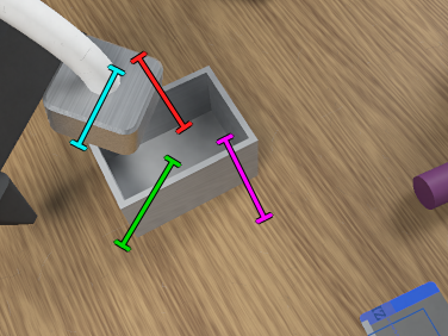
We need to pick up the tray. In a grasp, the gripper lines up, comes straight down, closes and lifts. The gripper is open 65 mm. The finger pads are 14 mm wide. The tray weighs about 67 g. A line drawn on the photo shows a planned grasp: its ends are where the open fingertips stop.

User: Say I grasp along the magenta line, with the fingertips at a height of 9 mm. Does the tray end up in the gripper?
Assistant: No
